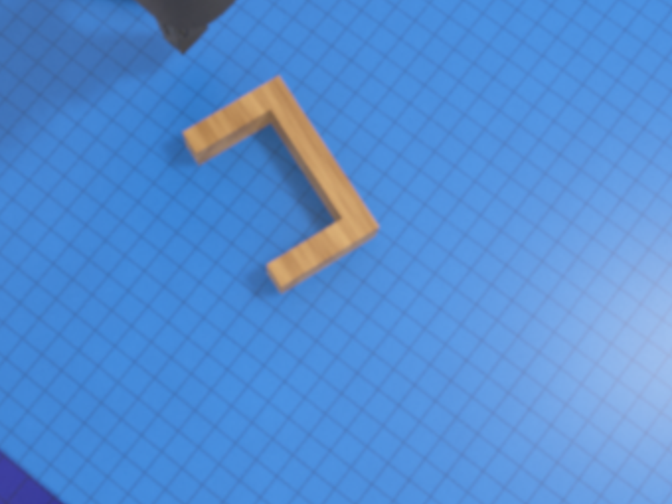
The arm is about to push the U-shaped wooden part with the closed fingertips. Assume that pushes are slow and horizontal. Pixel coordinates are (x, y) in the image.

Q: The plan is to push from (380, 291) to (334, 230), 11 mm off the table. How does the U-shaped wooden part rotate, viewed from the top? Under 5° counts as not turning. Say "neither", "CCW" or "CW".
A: neither
